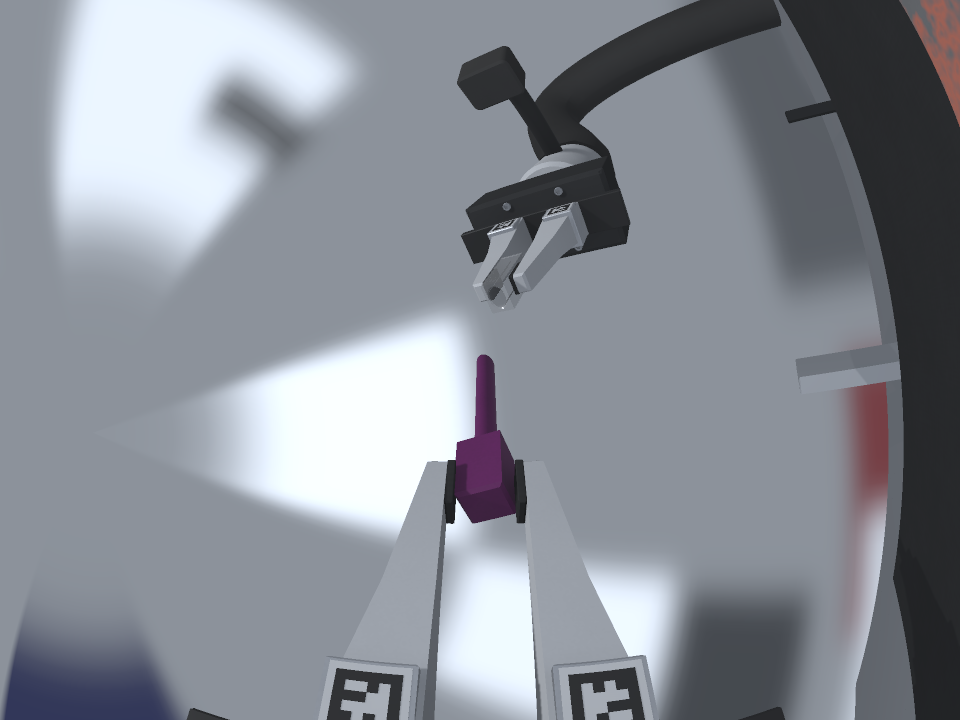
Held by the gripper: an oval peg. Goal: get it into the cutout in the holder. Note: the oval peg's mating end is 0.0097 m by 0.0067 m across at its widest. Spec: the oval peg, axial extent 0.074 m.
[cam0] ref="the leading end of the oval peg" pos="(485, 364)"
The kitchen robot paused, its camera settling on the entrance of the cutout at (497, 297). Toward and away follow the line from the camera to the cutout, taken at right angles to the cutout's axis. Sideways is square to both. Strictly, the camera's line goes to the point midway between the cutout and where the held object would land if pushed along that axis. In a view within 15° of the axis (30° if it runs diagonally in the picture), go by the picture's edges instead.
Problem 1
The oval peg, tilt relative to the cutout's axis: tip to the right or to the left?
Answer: Left
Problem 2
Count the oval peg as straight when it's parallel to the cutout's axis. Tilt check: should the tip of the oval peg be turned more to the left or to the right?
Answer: right
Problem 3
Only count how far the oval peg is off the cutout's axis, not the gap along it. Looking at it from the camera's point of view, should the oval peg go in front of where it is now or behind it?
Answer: front
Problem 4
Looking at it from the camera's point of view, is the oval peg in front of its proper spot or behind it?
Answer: behind
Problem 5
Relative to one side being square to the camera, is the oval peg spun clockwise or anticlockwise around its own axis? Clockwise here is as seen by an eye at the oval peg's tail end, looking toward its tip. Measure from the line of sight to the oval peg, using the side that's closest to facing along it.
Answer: Anticlockwise
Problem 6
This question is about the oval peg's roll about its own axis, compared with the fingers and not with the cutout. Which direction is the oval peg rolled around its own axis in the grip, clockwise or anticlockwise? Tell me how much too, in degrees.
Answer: Anticlockwise, 20°
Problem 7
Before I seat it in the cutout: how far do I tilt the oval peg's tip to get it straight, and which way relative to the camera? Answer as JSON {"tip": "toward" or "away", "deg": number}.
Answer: {"tip": "toward", "deg": 16}
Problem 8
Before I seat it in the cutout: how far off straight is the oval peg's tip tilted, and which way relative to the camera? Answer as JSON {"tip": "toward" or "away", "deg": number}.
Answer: {"tip": "away", "deg": 16}
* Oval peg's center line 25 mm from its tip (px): (485, 400)
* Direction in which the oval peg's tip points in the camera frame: [0.01, -0.50, 0.87]
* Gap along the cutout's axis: 3.1 cm
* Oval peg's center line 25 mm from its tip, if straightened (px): (462, 405)
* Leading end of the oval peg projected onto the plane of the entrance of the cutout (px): (508, 323)
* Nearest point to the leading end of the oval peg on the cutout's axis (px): (472, 336)
